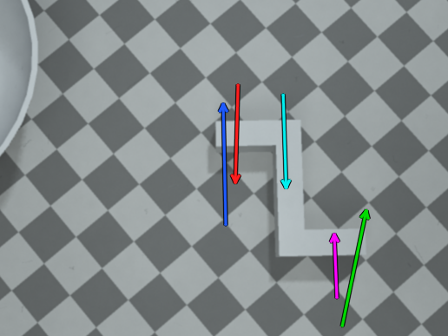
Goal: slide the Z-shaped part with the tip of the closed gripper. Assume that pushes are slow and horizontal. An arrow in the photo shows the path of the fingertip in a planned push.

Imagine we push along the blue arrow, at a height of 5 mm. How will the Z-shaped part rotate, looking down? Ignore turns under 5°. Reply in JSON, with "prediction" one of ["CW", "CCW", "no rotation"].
{"prediction": "CW"}

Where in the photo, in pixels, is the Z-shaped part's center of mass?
(287, 189)

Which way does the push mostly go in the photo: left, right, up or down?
up

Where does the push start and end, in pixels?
From (225, 224) to (223, 104)
